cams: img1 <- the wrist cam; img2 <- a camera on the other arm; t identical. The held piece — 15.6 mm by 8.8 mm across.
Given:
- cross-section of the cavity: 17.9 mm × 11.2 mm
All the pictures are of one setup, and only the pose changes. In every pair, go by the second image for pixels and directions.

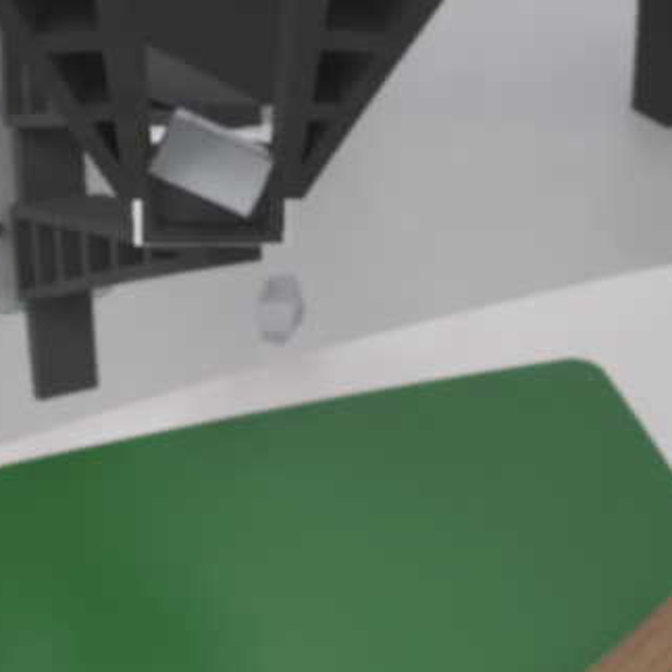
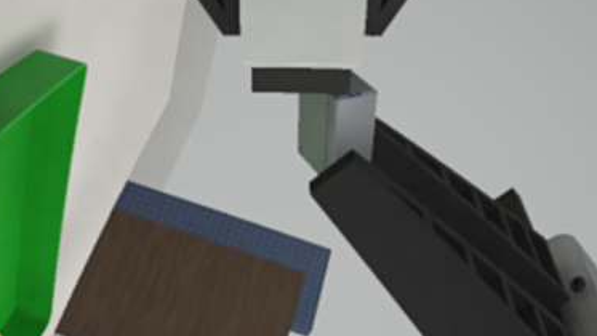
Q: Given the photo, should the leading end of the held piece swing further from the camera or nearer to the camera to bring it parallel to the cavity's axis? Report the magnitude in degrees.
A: 0 degrees

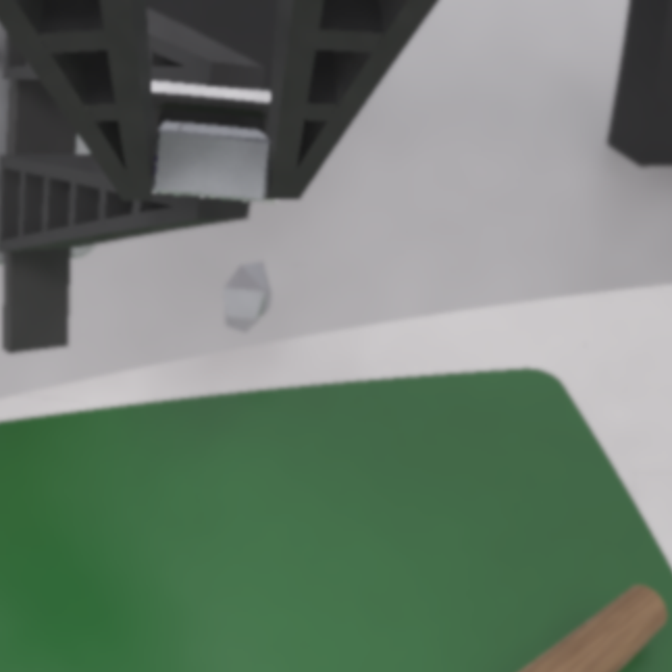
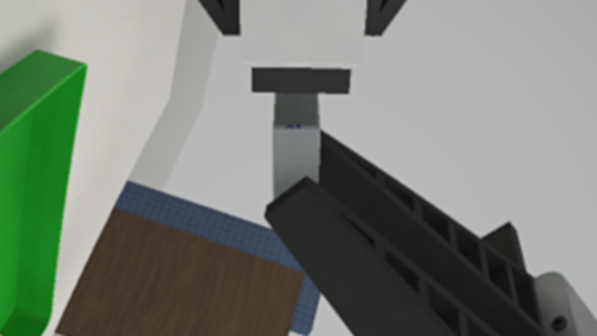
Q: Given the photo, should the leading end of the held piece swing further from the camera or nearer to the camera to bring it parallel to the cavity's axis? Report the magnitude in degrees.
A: 0 degrees

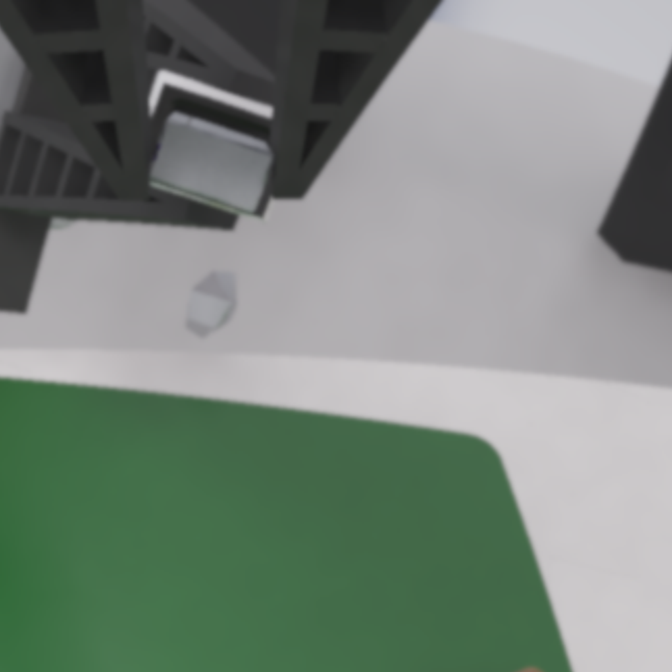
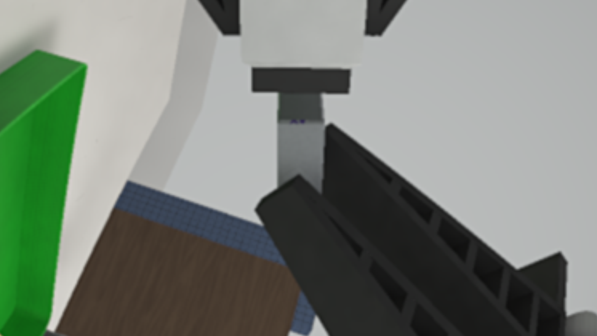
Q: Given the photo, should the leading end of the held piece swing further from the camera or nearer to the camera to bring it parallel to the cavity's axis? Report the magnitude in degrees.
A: 0 degrees

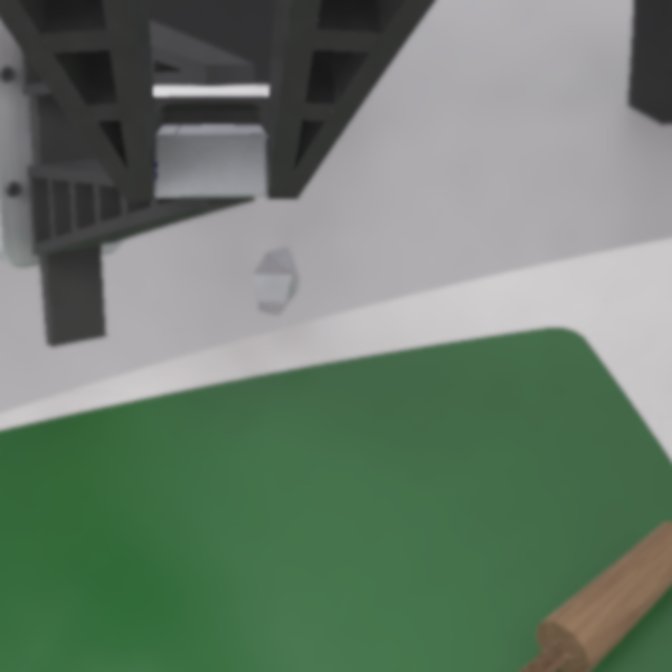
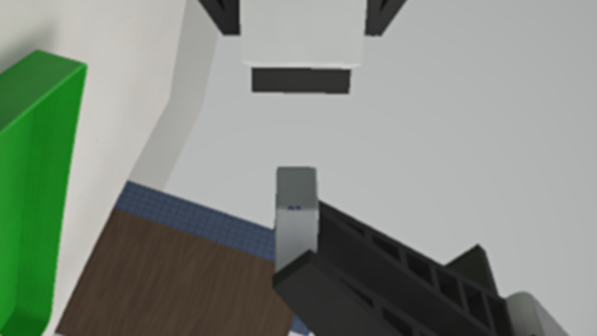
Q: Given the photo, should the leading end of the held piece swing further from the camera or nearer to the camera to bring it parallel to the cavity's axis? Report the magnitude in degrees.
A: 0 degrees
